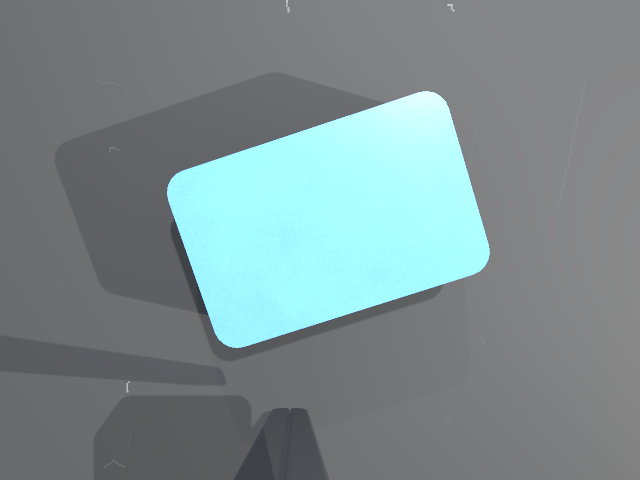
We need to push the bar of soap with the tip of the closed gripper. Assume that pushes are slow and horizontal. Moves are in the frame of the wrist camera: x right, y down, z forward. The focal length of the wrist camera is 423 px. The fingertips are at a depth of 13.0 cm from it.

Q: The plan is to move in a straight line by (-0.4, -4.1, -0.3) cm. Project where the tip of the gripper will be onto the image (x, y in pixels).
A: (277, 283)

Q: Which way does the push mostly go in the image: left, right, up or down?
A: up

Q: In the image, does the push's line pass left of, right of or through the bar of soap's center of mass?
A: Left of it

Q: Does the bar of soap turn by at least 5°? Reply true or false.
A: true

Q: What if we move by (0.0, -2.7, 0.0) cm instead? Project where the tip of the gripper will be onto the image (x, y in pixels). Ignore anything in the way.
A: (290, 326)

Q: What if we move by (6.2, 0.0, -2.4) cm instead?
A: (529, 454)
